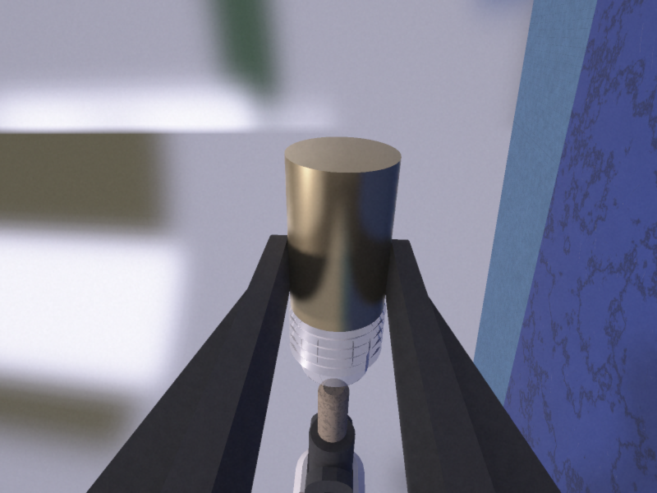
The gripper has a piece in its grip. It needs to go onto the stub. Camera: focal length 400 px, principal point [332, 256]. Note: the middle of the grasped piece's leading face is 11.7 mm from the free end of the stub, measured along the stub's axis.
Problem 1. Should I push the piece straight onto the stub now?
Yes. It's lined up and straight, so slide it straight on.
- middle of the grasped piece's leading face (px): [334, 360]
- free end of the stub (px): [333, 386]
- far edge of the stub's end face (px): [334, 378]
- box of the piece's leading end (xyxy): [301, 337, 368, 387]
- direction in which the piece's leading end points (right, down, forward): [-0.02, 0.85, 0.53]
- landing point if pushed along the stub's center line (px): [333, 386]
